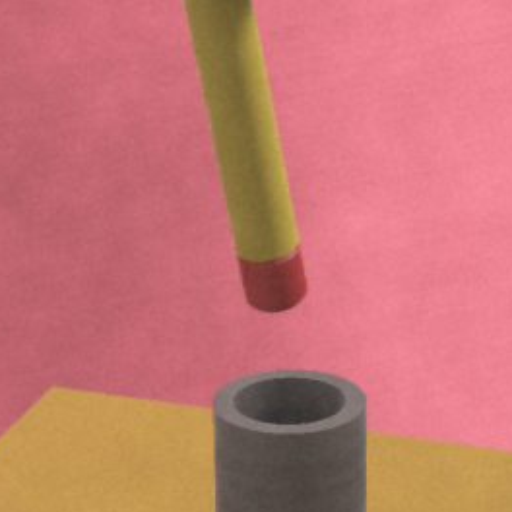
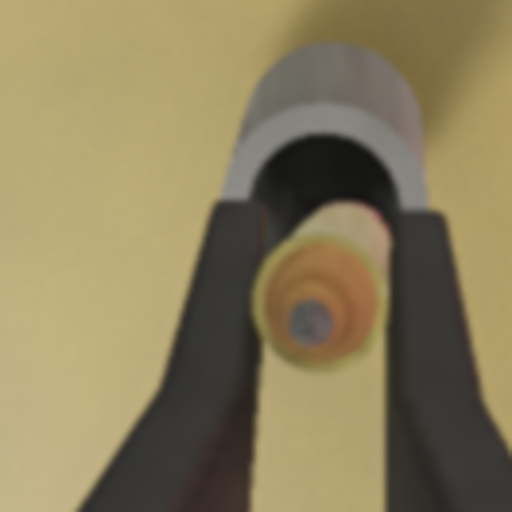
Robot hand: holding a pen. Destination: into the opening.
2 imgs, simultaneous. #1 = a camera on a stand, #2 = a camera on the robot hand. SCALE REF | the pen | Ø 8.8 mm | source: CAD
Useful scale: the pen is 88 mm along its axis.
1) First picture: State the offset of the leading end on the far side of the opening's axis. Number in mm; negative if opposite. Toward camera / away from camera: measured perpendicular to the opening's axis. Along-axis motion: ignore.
2
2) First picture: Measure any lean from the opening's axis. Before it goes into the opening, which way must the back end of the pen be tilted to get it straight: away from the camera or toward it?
The back end must be tilted 8° away from the camera.
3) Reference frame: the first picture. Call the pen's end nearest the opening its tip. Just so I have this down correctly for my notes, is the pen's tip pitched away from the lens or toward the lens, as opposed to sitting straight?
Away
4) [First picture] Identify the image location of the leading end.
(277, 299)
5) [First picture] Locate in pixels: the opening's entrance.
(289, 400)
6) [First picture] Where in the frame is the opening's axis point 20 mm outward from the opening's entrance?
(287, 267)
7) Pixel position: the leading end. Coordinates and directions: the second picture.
(346, 249)
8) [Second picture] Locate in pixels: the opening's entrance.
(324, 209)
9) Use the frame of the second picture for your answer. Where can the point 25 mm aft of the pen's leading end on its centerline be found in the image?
(338, 264)
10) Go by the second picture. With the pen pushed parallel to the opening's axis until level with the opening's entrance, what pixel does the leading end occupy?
(348, 211)
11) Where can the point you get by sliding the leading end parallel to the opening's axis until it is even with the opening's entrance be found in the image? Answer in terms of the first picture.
(279, 394)
